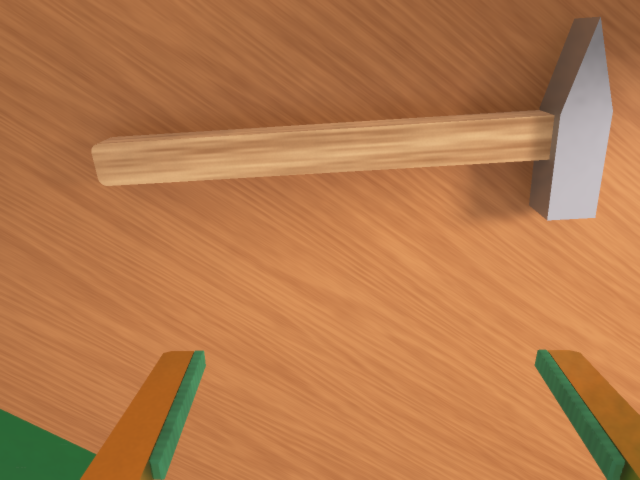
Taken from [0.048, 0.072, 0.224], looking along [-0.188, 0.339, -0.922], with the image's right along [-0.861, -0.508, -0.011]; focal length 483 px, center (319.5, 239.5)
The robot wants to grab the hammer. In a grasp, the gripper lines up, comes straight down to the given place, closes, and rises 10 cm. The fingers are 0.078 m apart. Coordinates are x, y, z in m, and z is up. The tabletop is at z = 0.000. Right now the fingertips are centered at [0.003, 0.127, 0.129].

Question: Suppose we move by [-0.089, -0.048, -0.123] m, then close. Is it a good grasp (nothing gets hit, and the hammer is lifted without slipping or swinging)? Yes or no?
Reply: Yes

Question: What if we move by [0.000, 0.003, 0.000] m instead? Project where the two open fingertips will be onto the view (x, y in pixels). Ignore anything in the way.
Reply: [200, 364] and [528, 364]

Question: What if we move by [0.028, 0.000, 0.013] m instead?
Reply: [64, 335] and [449, 334]
